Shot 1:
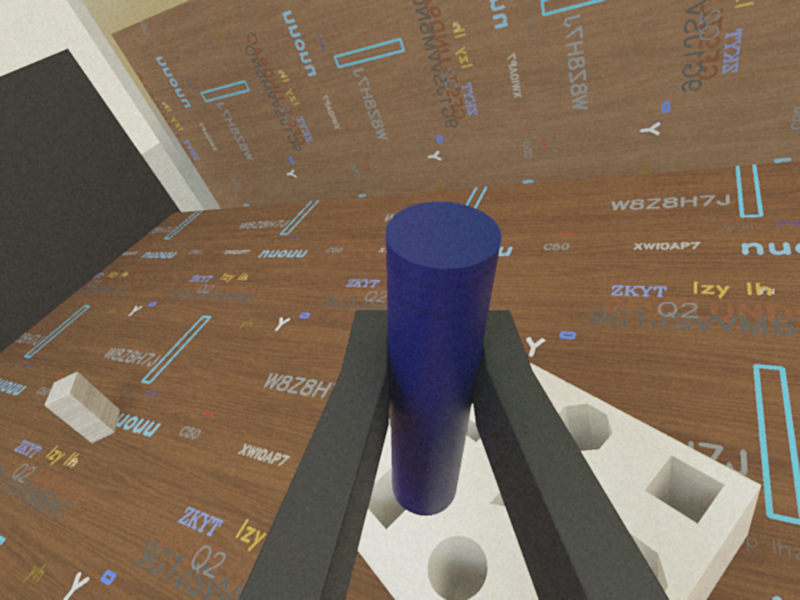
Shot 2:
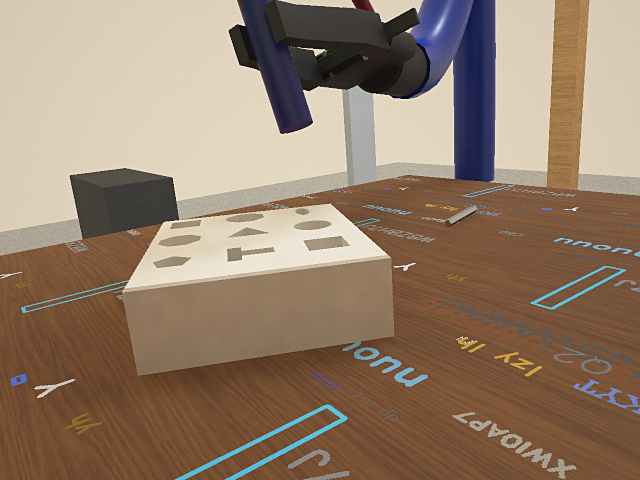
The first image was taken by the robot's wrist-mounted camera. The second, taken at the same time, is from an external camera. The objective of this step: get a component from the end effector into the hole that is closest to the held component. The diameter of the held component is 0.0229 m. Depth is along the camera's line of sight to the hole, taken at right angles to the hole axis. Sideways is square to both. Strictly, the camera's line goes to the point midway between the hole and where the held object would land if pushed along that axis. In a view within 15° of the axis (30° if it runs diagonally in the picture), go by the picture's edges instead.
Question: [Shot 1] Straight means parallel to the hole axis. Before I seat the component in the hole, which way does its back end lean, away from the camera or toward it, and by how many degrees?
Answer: Toward the camera, by 12 degrees.
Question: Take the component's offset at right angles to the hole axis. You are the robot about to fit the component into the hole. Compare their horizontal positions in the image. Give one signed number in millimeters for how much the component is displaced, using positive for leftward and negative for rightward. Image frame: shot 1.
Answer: -5.2 mm
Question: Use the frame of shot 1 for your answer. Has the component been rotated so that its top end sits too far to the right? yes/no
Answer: yes
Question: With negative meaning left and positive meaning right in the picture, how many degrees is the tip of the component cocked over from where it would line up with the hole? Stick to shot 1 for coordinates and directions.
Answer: -14°
